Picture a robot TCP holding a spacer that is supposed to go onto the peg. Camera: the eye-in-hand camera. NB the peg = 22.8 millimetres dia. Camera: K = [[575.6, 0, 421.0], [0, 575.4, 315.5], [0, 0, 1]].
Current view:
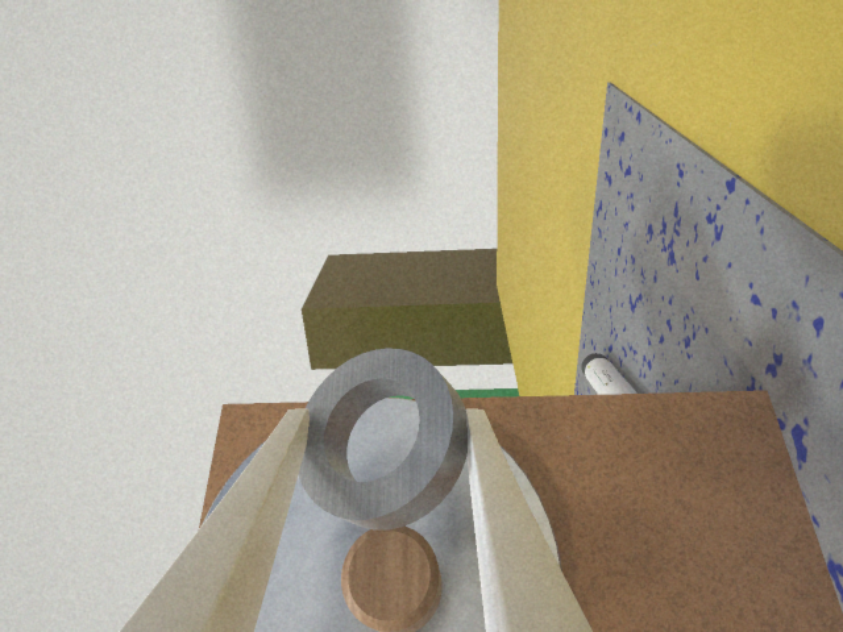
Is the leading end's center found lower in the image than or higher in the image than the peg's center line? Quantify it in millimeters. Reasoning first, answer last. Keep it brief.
Leading end at (391, 442), peg at (389, 574)
Gap along the axis ≈ 14.5 mm
Pushed straight on, it lands at (397, 462)
Its miss has a component of 112.0 px toward the top of the picture
Scale that way ≈ 4.32 px/mm
Offset = 112.0 / 4.32 = 25.9 mm
So: higher, 25.9 mm
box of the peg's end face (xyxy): [348, 531, 429, 620]
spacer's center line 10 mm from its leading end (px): (370, 428)
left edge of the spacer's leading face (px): (319, 453)
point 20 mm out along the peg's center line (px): (377, 560)
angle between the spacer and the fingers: 57 deg
